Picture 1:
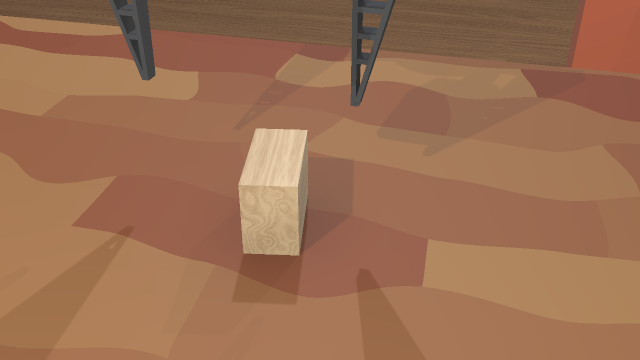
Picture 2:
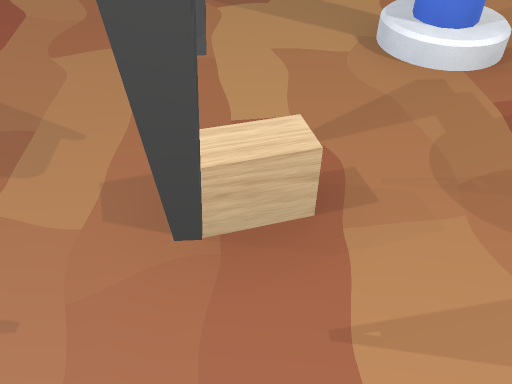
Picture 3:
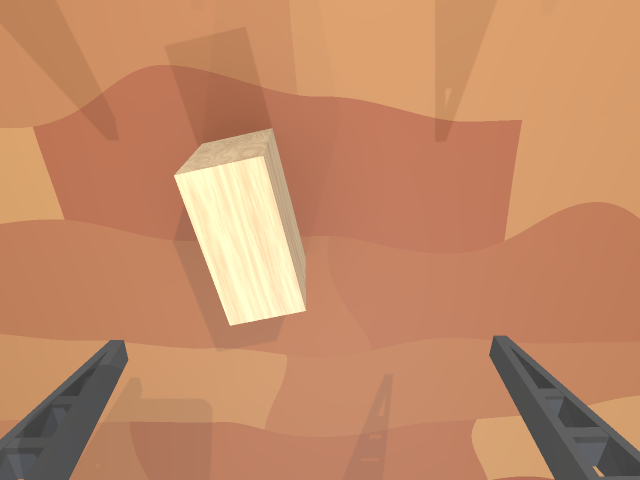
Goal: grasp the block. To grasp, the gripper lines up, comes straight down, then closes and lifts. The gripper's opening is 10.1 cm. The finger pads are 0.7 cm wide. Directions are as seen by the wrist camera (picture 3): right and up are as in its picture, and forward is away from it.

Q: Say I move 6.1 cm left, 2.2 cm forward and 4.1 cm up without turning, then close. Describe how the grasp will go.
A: A finger hits the block on the way in.

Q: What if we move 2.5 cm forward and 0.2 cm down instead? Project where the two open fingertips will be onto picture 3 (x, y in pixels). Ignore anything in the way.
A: (159, 337) and (462, 334)

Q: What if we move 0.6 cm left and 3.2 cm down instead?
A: (105, 468) and (471, 460)
